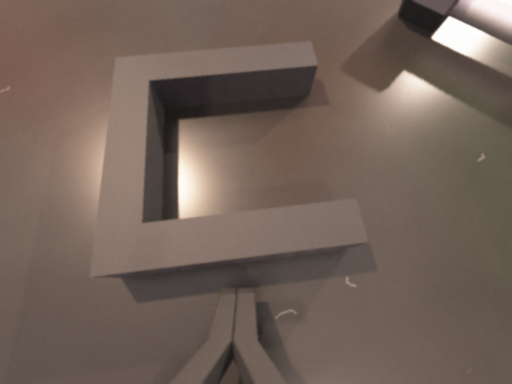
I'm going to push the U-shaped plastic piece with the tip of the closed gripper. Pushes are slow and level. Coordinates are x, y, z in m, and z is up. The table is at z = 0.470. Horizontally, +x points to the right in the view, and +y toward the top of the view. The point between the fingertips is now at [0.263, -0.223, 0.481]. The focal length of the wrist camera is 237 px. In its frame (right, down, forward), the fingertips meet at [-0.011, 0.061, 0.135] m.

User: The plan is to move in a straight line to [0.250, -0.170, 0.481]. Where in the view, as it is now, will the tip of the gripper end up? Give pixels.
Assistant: [219, 209]

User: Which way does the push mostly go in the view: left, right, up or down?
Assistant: up

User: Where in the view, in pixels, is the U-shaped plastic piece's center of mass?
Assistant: [202, 149]

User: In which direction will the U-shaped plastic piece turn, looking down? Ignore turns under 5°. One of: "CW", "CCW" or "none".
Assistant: none
